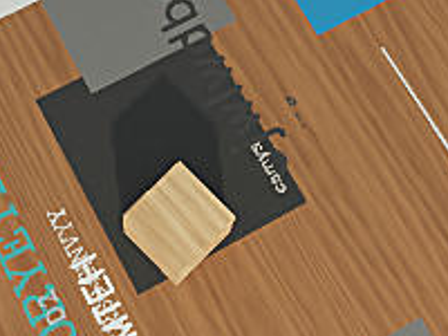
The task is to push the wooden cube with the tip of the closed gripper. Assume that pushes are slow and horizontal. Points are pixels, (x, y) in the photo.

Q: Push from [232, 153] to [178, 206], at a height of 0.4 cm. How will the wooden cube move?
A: It slides, and turns counterclockwise by about 20° (seen from above).
